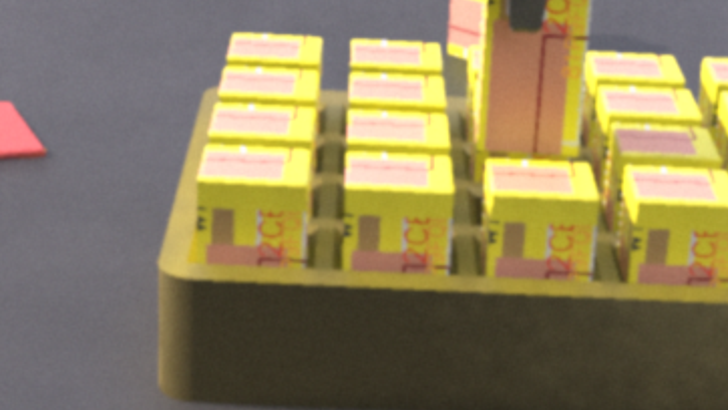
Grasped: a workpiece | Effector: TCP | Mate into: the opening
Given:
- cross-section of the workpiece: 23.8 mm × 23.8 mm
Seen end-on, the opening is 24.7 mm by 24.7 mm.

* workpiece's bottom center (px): (525, 140)
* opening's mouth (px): (526, 208)
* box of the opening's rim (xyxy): [474, 189, 581, 228]
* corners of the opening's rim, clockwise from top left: (474, 189), (572, 193), (581, 228), (478, 223)
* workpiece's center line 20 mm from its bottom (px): (531, 57)
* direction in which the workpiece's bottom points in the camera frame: [-0.06, 0.90, 0.43]
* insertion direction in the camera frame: [-0.06, 0.89, 0.46]
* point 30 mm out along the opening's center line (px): (536, 88)
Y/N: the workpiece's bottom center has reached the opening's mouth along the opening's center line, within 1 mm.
no
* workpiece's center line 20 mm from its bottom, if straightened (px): (531, 58)
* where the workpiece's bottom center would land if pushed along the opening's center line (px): (519, 210)
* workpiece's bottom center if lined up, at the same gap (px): (532, 138)
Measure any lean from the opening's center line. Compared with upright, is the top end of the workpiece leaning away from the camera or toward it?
away
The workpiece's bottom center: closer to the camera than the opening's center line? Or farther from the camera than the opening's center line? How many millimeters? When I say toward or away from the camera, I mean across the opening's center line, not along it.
closer, 2 mm
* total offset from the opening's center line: 3 mm
